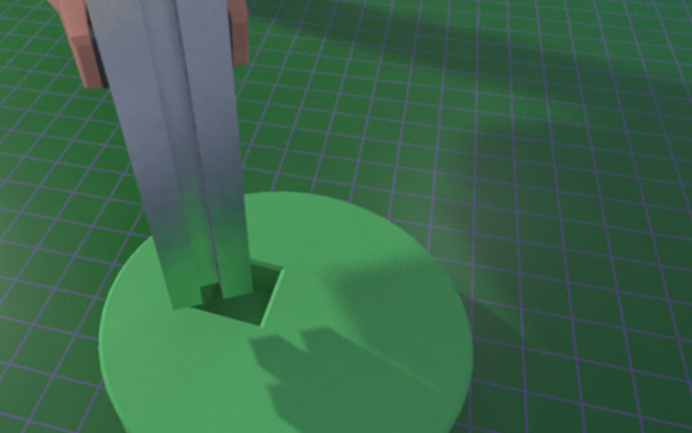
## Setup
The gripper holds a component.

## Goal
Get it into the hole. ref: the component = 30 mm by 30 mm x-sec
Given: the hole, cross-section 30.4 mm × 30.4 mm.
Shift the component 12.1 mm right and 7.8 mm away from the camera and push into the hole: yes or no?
No. Tilt the component's top 3° right and 3° toward the camera, pivoting on its tip. Roll it 32° clockwise, as seen from its top. Then make that move, and slide it straight in.
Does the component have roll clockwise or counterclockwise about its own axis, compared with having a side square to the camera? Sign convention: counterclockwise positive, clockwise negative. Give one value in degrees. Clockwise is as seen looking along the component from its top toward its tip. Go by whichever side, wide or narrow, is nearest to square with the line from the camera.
3
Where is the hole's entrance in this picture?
(236, 286)
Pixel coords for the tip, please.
(205, 272)
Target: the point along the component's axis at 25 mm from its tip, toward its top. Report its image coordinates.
(196, 224)
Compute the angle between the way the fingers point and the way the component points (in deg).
87
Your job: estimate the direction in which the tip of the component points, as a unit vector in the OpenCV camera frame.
[0.08, 0.63, 0.77]
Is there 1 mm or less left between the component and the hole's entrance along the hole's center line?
no
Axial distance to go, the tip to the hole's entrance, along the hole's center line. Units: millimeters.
21.2 mm
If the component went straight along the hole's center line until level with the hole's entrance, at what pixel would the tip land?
(209, 304)
